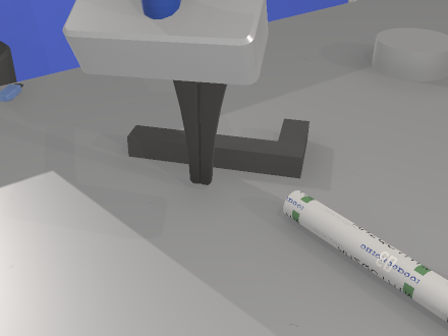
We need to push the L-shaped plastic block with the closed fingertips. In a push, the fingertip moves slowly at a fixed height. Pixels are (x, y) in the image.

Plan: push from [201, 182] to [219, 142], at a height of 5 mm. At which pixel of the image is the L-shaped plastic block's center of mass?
[232, 148]

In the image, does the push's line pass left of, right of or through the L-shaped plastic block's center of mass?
Left of it

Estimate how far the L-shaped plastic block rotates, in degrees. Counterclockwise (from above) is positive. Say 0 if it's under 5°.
-21
